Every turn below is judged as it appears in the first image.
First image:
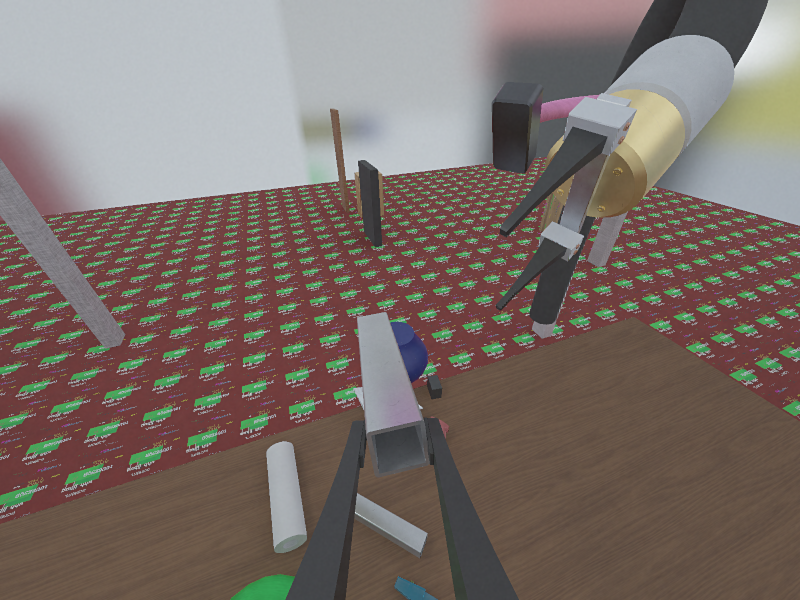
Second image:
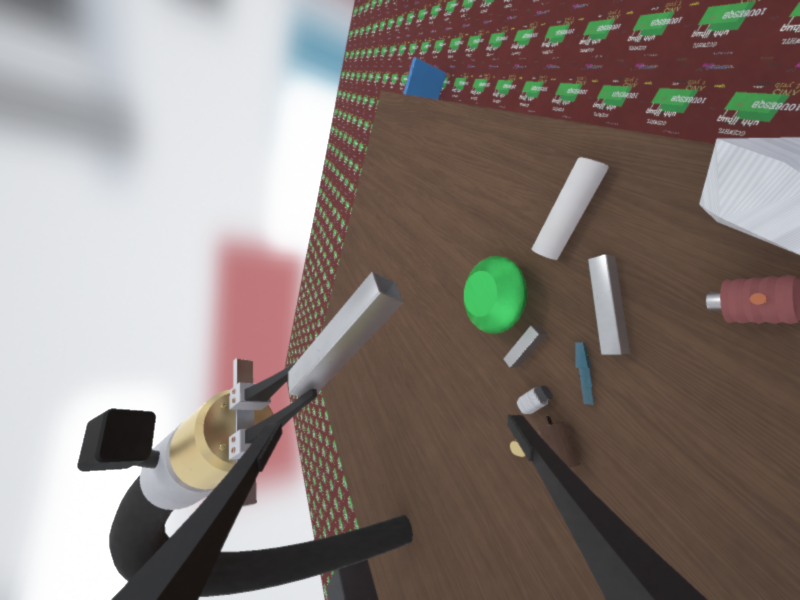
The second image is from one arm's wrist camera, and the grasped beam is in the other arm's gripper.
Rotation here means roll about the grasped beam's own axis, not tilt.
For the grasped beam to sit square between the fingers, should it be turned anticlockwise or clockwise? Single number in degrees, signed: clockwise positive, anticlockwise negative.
7.1
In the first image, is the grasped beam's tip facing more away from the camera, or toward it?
Away
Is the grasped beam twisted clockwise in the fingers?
No
